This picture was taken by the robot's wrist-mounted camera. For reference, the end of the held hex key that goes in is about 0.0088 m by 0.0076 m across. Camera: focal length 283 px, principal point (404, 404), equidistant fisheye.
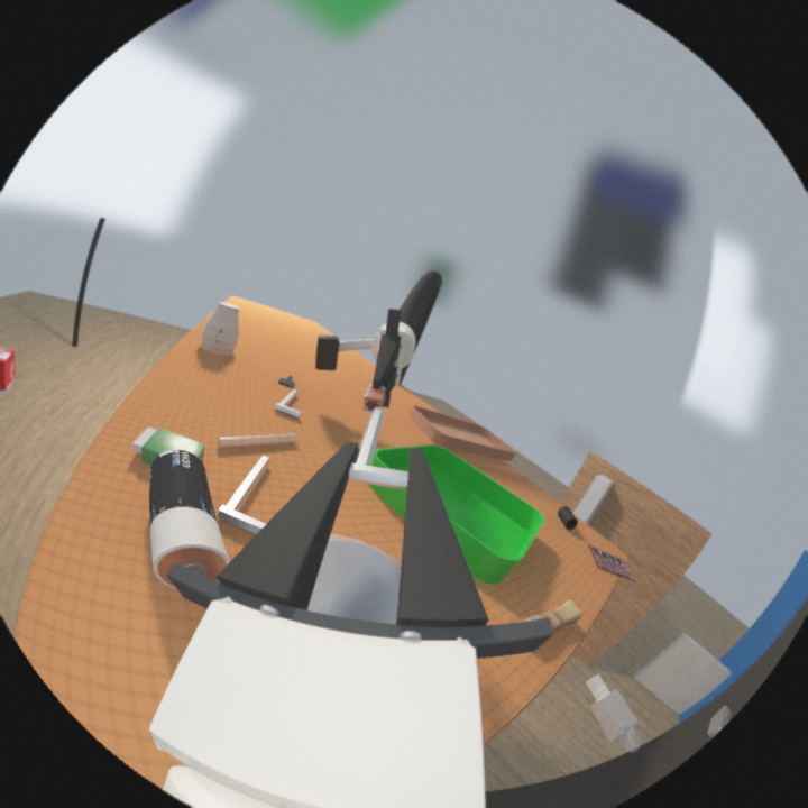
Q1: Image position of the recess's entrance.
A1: (372, 405)
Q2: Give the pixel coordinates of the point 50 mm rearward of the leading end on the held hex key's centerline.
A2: (365, 453)
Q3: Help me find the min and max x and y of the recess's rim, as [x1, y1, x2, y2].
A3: [366, 399, 378, 410]
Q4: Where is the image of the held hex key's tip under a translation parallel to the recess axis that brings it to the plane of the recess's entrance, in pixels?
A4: (378, 409)
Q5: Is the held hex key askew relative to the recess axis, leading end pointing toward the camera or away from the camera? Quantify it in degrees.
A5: Toward, 1 degree
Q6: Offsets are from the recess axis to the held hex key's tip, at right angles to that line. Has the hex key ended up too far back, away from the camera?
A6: Yes
